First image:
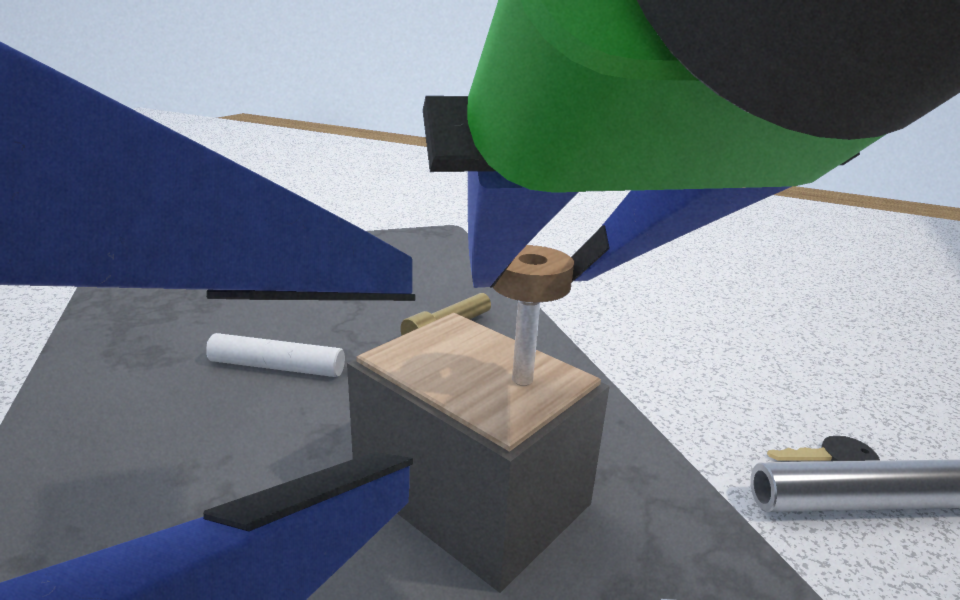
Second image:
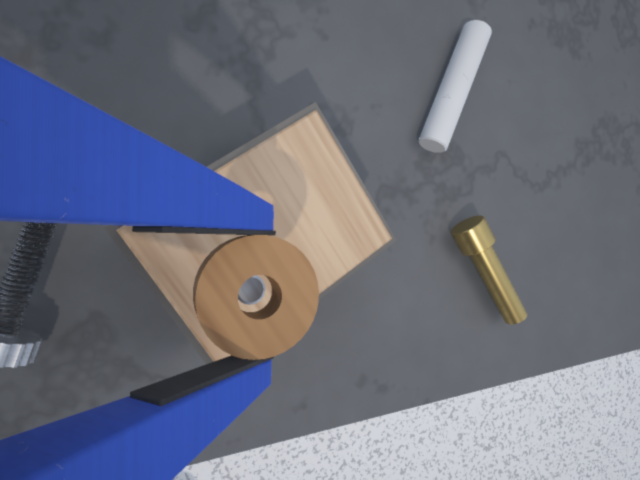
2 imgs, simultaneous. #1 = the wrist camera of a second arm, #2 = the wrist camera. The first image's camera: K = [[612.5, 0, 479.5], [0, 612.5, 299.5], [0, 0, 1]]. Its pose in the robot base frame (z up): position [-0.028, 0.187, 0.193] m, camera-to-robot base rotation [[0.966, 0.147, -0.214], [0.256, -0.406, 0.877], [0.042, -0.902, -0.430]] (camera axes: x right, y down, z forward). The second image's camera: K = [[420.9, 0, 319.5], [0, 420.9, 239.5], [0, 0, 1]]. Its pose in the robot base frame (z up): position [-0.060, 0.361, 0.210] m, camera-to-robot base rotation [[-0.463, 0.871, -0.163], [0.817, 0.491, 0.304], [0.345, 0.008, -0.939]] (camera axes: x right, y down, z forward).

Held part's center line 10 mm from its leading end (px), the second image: (260, 297)
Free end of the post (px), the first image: (529, 298)
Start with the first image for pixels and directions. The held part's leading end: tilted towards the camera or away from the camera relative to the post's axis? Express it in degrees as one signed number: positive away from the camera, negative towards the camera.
0
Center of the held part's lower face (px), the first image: (530, 285)
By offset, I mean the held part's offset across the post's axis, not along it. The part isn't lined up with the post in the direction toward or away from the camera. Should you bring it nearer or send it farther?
Farther
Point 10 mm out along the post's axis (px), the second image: (258, 294)
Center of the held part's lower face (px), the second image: (251, 291)
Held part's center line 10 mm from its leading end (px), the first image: (533, 259)
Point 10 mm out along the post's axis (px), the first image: (531, 273)
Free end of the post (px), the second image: (250, 289)
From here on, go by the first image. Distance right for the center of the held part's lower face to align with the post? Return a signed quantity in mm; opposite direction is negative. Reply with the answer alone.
-0.1
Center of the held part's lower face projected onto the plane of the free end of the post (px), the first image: (529, 299)
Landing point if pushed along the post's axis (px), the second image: (247, 289)
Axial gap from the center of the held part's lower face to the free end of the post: 5.7 mm
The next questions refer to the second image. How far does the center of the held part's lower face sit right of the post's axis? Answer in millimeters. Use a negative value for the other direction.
-0.9
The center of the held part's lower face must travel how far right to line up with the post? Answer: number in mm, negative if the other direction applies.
0.9
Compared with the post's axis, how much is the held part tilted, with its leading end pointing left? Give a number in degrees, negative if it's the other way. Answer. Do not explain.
0
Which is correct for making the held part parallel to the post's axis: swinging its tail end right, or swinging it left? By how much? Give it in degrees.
0°
